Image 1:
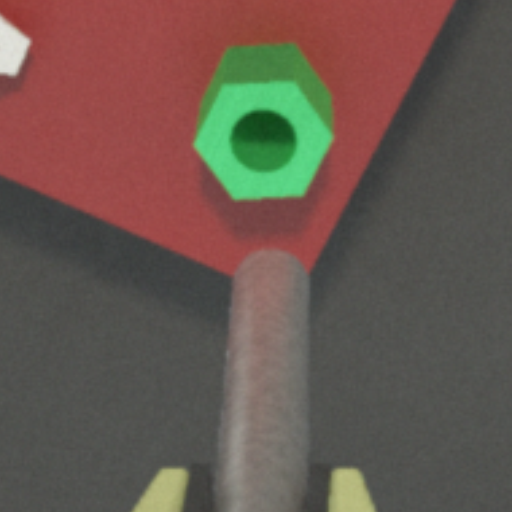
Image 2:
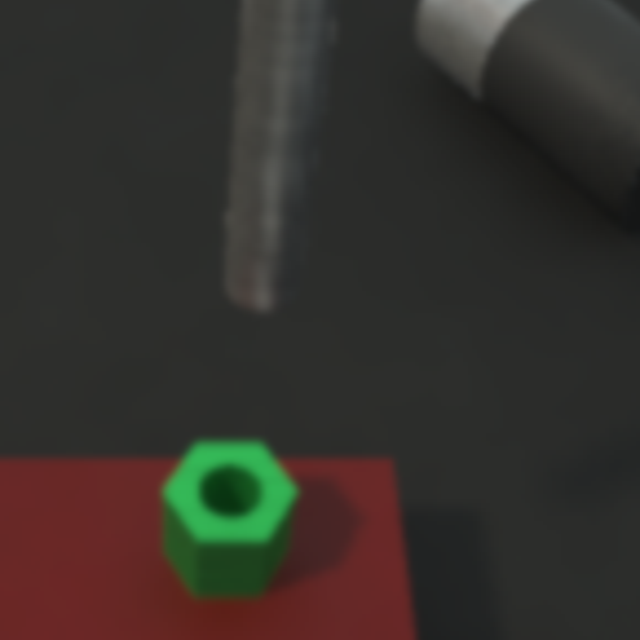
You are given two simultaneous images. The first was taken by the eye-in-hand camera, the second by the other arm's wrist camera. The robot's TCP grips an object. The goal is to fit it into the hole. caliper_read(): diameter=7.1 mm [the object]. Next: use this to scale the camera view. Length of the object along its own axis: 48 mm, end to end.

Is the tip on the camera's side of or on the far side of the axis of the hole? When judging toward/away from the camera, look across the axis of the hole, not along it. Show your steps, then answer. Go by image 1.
Image 1: tip at (271, 283), hole at (263, 141)
Image 2: tip at (262, 283), hole at (230, 490)
Let g be the gap along the axis, d the offset away from image 1's camera, and s the offset to the right in image 1
s ≈ 1.6 mm
In image 1 it looks 13.1 mm out along the axis: 0.36 g + 0.93 d - 0.01 s = 13.1
In image 2 it looks 19.4 mm out along the axis: 0.57 g + 0.38 d + 0.73 s = 19.4
Solving: g = 30.4 mm, d = 2.3 mm
Final answer: far side

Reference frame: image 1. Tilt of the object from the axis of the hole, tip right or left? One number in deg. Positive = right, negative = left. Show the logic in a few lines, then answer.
Tip at (271, 283)
30 mm back along its center line: (263, 444)
If it were straight, that would be at (263, 444)
The difference has a component of 0.0 px left
At about 12.57 px/mm, that's 0.0 / 12.57 = 0.0 mm
Its rear end leans asin(0.0 / 30) = 0° that way
Final answer: 0
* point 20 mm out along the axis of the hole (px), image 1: (258, 214)
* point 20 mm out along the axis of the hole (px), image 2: (239, 375)
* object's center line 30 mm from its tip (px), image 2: (289, 9)
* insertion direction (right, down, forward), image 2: [-0.07, 0.55, 0.83]
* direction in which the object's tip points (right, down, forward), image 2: [-0.07, 0.55, 0.83]
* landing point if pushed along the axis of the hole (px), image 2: (244, 473)
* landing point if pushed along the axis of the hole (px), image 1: (276, 162)
